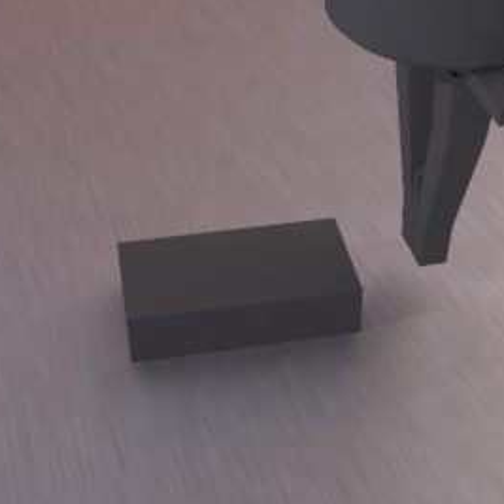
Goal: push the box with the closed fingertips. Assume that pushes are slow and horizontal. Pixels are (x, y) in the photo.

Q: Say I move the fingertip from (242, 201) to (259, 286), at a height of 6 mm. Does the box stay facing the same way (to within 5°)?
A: No.
